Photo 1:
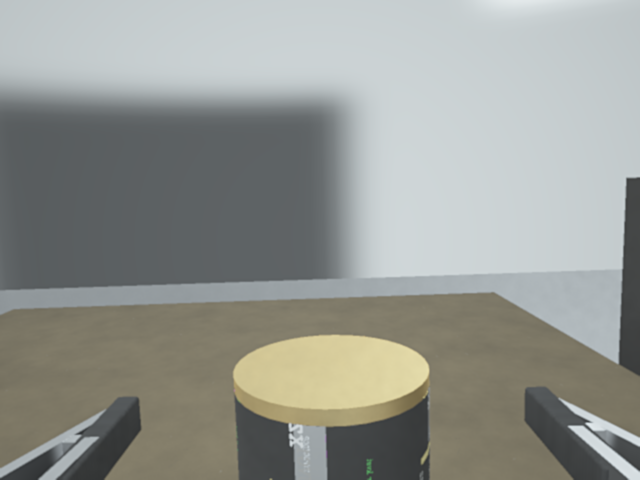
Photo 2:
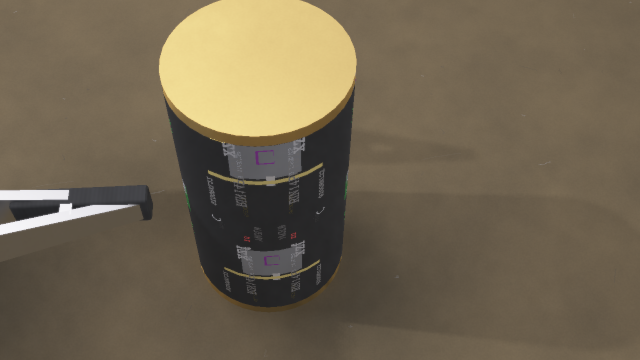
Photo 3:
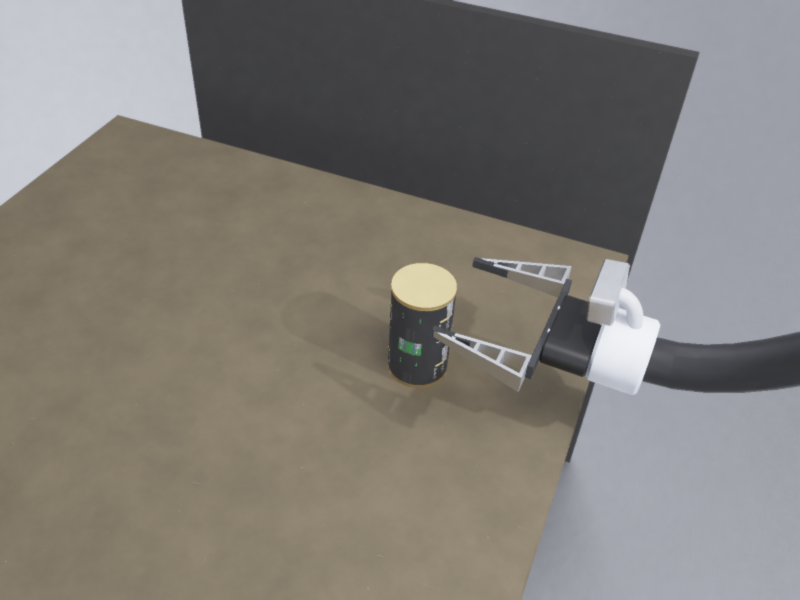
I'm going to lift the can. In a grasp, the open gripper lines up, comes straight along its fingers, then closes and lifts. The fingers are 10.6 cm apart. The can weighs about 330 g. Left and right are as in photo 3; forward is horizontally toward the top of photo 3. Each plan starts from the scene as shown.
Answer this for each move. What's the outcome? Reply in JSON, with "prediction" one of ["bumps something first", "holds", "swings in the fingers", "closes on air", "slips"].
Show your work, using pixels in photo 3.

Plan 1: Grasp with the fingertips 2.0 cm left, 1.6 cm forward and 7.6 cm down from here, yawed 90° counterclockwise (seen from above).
Open fingertips: [384, 320] and [474, 351]
Their height above the table: 4.6 cm
Way in: clear.
The fingers overlap it by 2.7 cm from their tips.
Width at the pads: 6.3 cm
Once gripped, the pads press on it about 10° from head-on.
Weight: about 330 g
Center of mass: [420, 327]
The pads can hold that.
Answer: {"prediction": "holds"}

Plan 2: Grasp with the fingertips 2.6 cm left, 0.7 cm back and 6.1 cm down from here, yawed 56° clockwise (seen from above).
Open fingertips: [374, 345] and [474, 336]
Their height above the table: 6.1 cm
Way in: clear.
The fingers overlap it by 1.2 cm from their tips.
They meet a corner or a slope.
That's too steep for friction to hold.
Answer: {"prediction": "slips"}

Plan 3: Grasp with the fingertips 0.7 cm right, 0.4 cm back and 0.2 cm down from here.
Open fingertips: [440, 333] and [478, 268]
Their height above the table: 12.0 cm
Way in: clear.
Between the pads: nothing. They close 0.7 cm short of it.
Answer: {"prediction": "closes on air"}

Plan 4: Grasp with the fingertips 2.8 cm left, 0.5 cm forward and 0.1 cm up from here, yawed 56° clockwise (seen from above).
Open fingertips: [374, 294] and [477, 285]
Their height above the table: 12.3 cm
Way in: clear.
The fingers overlap it by 2.4 cm from their tips.
Width at the pads: 6.2 cm
Once gripped, the pads press on it about 15° from head-on.
Weight: about 330 g
Center of mass: [420, 327]
The pads can hold that.
Answer: {"prediction": "holds"}

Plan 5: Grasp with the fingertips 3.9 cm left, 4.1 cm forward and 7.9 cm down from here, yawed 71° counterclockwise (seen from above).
Open fingertips: [377, 296] and [447, 345]
Their height above the table: 4.3 cm
Way in: a finger hits the can at [449, 341].
Answer: {"prediction": "bumps something first"}

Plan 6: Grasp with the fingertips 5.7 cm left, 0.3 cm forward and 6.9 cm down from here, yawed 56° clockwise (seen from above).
Open fingertips: [344, 342] and [443, 333]
Their height above the table: 5.3 cm
Way in: a finger hits the can at [446, 348].
Answer: {"prediction": "bumps something first"}
